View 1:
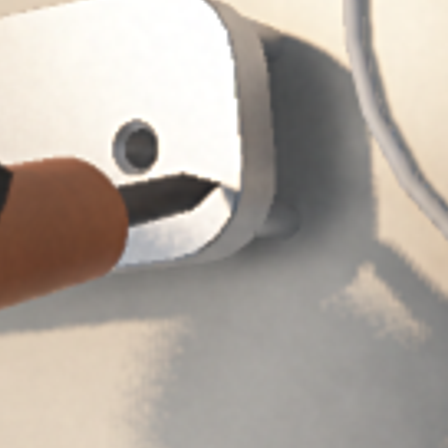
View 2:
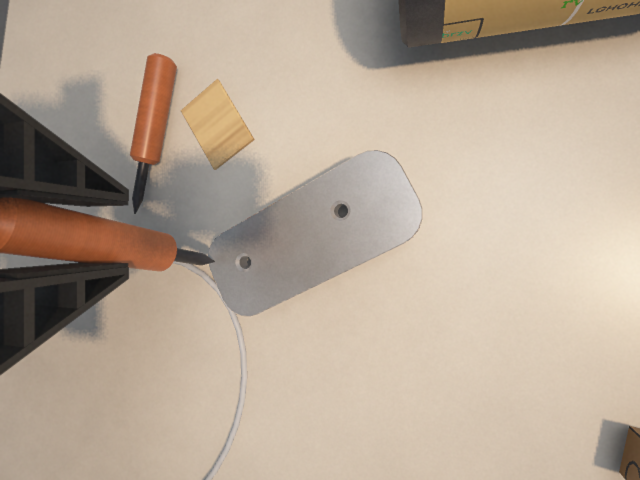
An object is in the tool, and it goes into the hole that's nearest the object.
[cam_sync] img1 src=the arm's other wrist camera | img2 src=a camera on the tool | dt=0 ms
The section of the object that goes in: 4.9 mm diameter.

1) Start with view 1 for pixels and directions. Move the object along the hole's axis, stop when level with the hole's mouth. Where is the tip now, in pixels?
[219, 183]
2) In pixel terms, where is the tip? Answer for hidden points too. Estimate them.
[218, 183]
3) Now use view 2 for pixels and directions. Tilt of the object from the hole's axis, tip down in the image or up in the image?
down
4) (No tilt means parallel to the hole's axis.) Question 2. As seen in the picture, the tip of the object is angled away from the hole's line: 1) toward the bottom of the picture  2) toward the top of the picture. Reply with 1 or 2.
1
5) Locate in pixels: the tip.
[214, 261]
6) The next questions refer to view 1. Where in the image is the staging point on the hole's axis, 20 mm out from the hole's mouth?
[18, 128]
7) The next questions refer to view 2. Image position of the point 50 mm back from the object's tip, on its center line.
[100, 241]
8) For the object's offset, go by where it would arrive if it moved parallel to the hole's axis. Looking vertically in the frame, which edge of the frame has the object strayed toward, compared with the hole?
The top edge
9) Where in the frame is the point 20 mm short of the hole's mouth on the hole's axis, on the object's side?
[216, 267]
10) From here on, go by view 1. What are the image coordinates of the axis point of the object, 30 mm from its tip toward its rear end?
[56, 223]
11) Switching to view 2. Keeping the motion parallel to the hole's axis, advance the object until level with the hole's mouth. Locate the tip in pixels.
[214, 261]
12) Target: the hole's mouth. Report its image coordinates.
[243, 262]
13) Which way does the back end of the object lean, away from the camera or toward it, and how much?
Away from the camera, 5 degrees.
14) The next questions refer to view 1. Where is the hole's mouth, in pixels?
[135, 147]
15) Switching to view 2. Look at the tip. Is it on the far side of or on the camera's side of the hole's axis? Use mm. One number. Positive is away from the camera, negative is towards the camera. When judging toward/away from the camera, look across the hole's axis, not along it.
13.5
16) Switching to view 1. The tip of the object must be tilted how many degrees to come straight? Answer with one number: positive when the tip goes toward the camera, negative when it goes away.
+4°
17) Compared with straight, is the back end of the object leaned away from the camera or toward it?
Toward the camera
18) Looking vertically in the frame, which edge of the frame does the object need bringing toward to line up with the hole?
The top edge
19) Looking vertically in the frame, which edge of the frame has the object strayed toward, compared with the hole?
The bottom edge
